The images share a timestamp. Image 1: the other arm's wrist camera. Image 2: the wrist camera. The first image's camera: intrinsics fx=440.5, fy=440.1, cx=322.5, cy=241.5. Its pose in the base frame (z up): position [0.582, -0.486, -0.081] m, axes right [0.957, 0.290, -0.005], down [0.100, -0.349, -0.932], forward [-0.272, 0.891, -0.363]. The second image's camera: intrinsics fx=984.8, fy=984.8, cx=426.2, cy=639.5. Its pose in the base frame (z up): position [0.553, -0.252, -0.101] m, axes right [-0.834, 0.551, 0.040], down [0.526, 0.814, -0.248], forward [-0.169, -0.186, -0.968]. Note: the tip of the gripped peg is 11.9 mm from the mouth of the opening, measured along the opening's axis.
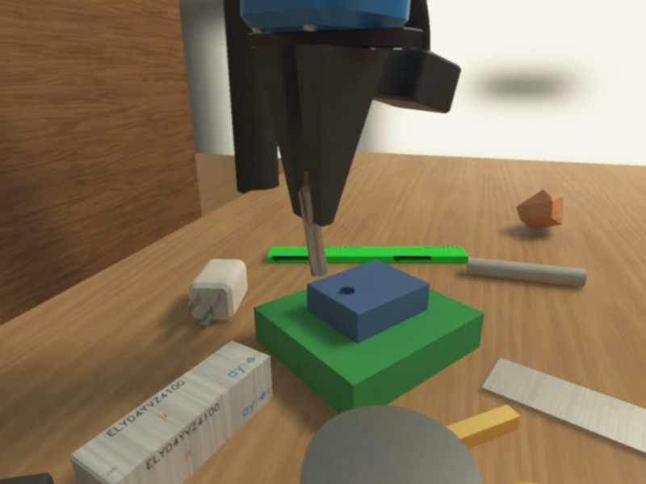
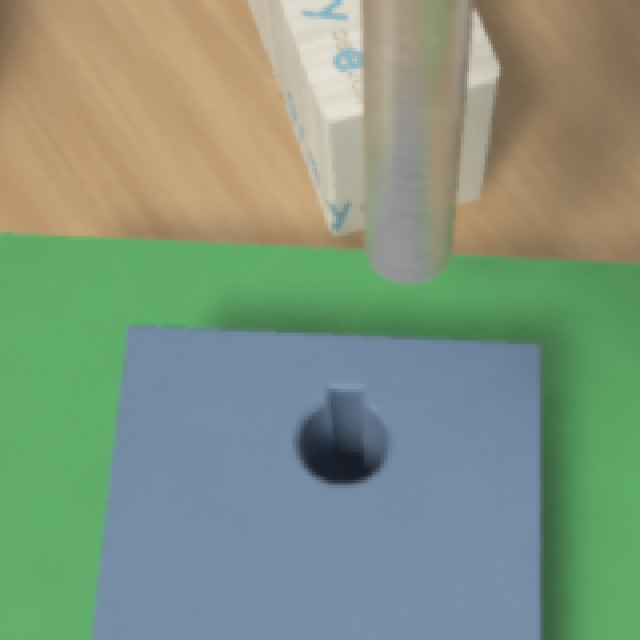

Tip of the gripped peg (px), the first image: (320, 272)
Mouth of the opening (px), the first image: (346, 290)
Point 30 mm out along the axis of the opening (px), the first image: (347, 235)
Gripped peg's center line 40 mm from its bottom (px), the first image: (309, 197)
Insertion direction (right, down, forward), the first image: [0.01, 0.93, 0.36]
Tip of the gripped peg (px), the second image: (408, 249)
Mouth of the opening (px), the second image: (343, 440)
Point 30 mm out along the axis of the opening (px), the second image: (324, 237)
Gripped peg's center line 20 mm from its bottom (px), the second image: (416, 28)
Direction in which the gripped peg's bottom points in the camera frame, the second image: [-0.04, 0.39, 0.92]
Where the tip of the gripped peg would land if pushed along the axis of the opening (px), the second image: (406, 325)
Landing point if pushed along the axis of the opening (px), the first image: (320, 293)
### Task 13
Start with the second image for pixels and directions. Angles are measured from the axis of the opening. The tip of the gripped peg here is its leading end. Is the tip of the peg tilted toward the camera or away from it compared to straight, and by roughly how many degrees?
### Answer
Toward the camera, 8°
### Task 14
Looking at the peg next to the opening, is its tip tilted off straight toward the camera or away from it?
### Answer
Its tip is tilted off toward the camera.
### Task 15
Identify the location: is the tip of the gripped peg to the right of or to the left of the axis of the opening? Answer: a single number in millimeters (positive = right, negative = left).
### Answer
6.3
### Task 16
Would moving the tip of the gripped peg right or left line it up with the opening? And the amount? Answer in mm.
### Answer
Left, 6.3 mm
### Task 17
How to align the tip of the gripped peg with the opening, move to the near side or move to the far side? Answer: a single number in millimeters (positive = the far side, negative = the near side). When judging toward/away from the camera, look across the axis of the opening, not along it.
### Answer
-12.2
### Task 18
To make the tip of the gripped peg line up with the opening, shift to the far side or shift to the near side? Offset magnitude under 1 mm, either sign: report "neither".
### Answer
Near side
